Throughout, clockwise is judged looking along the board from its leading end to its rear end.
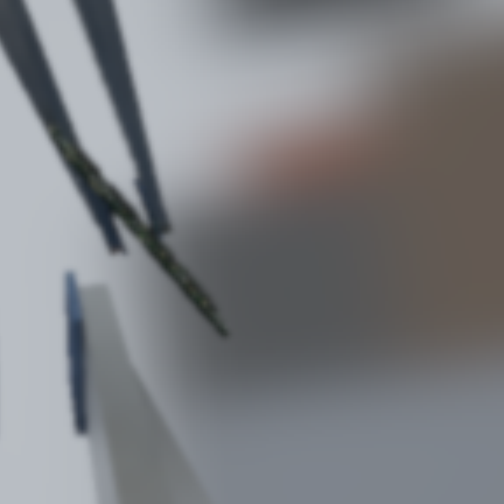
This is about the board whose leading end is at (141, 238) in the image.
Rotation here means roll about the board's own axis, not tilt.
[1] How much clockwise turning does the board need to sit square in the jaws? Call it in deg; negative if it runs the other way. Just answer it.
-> 20
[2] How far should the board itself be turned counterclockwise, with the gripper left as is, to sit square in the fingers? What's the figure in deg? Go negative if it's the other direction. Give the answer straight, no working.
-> -20
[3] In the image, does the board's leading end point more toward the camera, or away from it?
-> Toward
